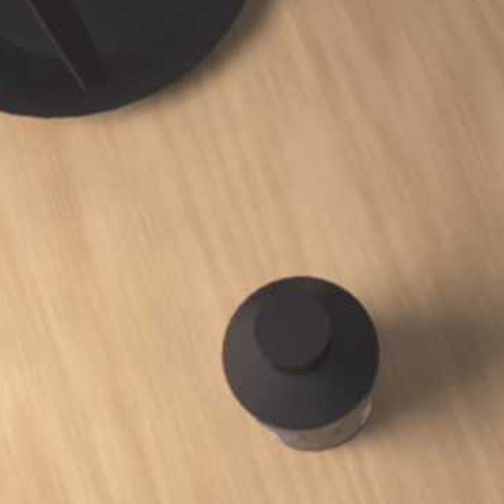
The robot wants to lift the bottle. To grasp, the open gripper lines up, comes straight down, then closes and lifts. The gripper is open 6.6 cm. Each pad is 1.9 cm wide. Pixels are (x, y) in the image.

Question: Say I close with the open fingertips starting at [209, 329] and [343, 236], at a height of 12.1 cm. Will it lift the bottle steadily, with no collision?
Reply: No
